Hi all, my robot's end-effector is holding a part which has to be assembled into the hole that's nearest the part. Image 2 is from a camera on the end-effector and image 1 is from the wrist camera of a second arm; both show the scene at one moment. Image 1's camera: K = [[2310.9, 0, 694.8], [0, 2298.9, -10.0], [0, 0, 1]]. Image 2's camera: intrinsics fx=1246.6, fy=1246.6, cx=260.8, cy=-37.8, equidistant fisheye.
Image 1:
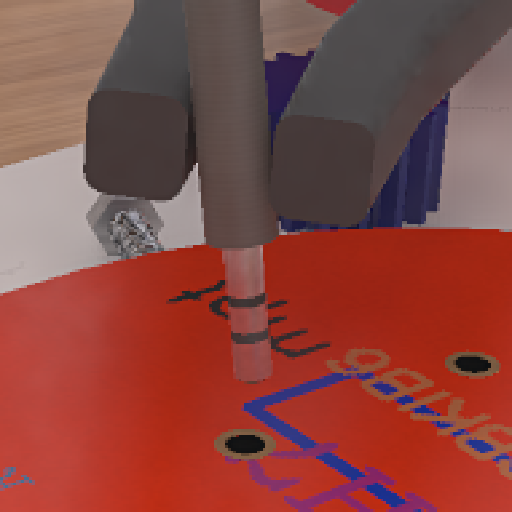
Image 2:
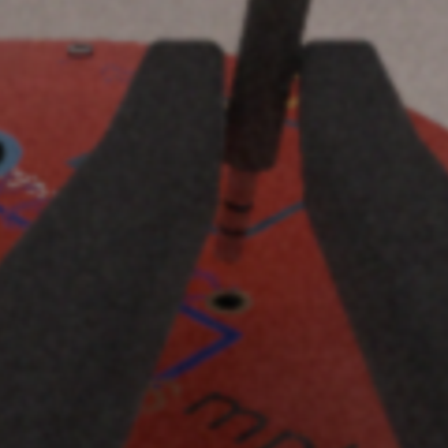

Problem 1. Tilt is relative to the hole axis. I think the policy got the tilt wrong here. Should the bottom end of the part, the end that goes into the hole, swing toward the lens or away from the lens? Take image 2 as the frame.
toward
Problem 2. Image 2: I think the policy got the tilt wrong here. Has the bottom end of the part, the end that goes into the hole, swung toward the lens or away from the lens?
away
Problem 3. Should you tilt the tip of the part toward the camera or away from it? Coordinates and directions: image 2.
toward
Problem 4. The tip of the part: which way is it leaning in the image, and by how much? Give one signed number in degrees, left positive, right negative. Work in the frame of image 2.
9°
